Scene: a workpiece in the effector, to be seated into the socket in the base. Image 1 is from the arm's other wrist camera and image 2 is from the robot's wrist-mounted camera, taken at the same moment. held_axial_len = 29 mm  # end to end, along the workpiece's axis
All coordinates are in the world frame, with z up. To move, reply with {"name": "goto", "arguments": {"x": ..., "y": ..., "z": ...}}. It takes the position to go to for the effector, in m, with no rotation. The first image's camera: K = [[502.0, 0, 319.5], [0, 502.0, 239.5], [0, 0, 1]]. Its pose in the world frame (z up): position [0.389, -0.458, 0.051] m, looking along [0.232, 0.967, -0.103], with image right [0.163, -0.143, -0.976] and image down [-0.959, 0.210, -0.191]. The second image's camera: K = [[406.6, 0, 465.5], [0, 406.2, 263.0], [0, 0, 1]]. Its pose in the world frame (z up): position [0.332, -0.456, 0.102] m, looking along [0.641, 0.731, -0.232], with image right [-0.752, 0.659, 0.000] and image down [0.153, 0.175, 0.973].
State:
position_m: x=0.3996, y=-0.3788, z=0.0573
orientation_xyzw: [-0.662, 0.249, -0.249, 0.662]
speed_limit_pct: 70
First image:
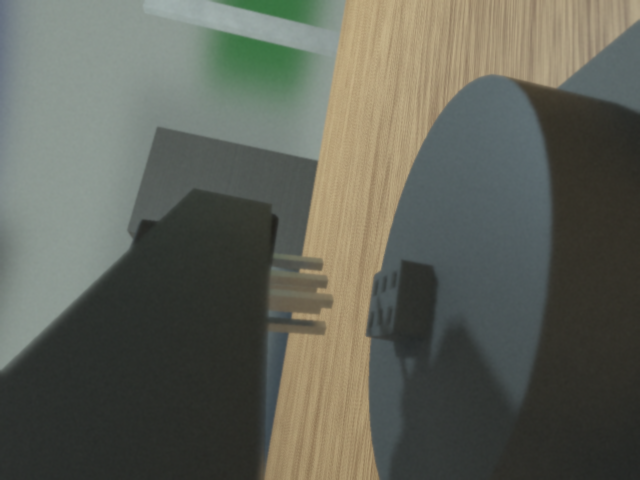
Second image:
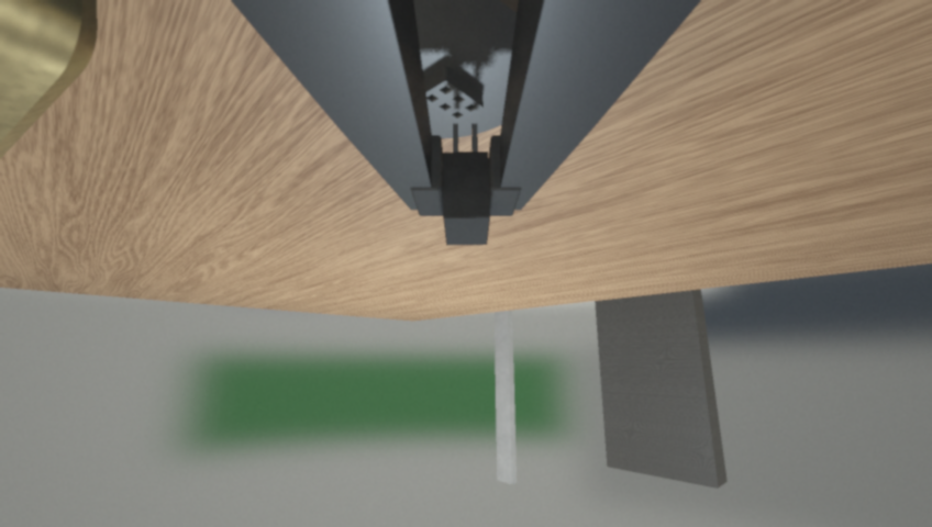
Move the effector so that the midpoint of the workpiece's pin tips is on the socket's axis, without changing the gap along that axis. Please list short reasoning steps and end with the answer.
Now at x=0.3996, y=-0.3788, z=0.0573
Move by x=0.0001, y=-0.0054, z=0.0000
x: 0.3996 + 0.0001 = 0.3997
y: -0.3788 - 0.0054 = -0.3842
z: 0.0573 + 0.0000 = 0.0573
Answer: {"name": "goto", "arguments": {"x": 0.3997, "y": -0.3842, "z": 0.0573}}

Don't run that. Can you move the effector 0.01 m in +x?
{"name": "goto", "arguments": {"x": 0.4096, "y": -0.3788, "z": 0.0573}}
